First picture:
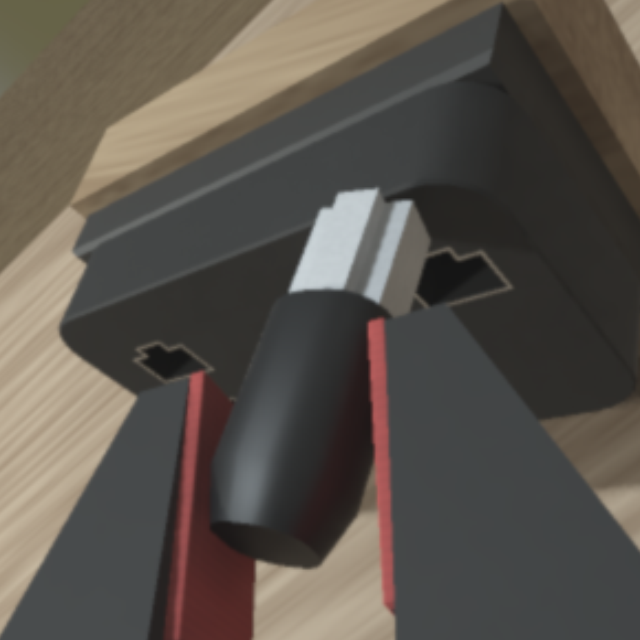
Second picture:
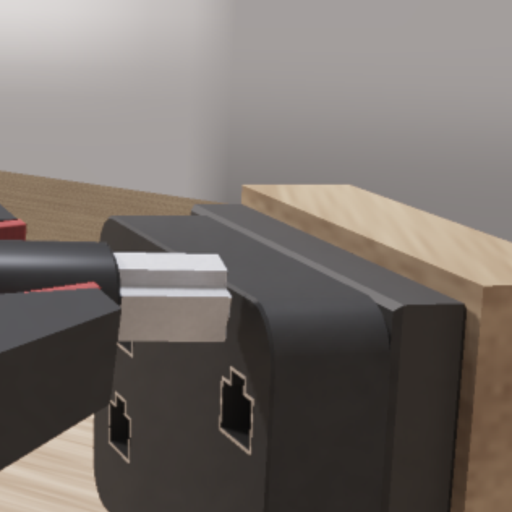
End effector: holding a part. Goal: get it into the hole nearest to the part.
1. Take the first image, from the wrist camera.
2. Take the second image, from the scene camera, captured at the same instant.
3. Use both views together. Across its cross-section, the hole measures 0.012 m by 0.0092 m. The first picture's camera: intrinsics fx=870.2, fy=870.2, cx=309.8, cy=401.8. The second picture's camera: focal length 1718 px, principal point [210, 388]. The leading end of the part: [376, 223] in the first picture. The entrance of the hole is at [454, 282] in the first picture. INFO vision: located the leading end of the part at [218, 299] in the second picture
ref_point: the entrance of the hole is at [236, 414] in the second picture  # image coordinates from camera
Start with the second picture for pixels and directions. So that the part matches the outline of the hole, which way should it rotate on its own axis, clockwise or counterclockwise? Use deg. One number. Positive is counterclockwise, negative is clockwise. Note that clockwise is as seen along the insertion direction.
14.8
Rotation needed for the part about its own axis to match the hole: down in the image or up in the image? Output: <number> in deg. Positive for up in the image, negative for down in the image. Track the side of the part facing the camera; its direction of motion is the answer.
14.8
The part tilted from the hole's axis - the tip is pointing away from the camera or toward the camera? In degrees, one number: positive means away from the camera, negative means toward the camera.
-2.9
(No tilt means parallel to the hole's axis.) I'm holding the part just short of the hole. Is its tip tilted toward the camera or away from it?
Toward the camera.
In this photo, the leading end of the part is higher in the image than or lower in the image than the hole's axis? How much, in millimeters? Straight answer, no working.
Higher, 15.7 mm
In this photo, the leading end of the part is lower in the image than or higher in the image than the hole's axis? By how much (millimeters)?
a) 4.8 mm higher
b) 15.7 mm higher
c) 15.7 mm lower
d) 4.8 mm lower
b
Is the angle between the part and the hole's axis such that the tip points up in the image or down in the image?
Down
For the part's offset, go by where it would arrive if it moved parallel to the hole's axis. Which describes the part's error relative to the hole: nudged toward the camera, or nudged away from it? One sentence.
It's nudged toward the camera.
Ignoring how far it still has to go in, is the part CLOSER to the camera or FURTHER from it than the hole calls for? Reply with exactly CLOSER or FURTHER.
CLOSER
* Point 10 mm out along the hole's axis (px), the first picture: [441, 345]
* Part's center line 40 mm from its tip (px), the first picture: [268, 535]
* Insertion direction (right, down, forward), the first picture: [0.23, -0.85, 0.48]
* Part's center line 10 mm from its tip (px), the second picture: [145, 298]
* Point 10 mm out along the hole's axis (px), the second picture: [166, 418]
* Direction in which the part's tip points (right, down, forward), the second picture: [0.96, 0.00, 0.27]
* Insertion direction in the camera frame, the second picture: [0.95, -0.04, 0.32]
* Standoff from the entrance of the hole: 3.3 mm
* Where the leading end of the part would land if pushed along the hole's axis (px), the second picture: [241, 299]
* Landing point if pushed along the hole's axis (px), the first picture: [381, 202]
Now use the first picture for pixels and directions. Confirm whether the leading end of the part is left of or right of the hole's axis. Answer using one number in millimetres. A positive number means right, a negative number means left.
-10.9
